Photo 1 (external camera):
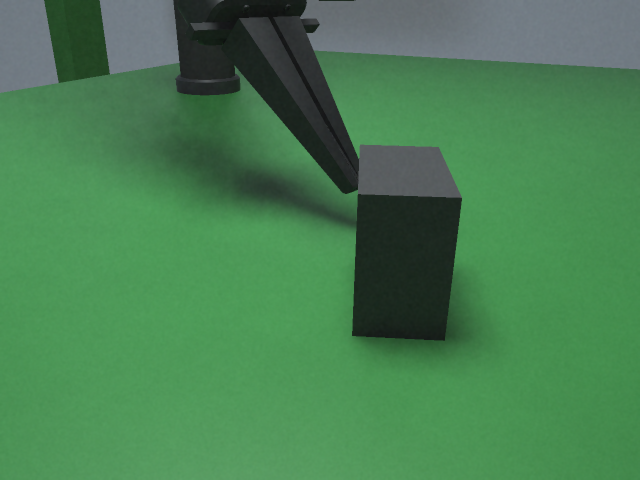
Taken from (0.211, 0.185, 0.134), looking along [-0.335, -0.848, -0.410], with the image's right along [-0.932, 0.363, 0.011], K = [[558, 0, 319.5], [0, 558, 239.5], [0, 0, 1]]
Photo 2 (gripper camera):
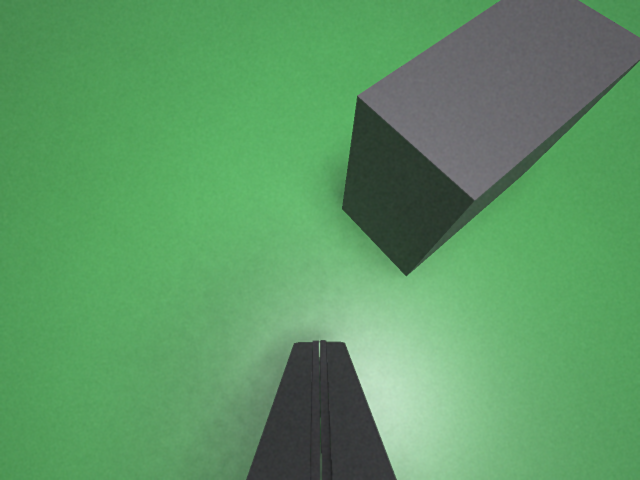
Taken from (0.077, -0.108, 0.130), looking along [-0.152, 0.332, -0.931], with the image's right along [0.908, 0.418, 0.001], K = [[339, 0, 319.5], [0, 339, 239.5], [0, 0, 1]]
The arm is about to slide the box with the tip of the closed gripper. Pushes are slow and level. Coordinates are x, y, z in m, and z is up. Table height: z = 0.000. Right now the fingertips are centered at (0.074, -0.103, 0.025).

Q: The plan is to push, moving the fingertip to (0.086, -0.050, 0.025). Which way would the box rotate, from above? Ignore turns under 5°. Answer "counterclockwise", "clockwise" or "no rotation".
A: no rotation

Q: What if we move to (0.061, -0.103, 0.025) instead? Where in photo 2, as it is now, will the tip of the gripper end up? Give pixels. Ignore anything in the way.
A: (281, 333)

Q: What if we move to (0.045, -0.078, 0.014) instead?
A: (275, 252)

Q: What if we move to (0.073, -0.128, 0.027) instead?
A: (277, 437)

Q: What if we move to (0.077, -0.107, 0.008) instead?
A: (322, 368)

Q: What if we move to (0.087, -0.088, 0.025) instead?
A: (379, 324)
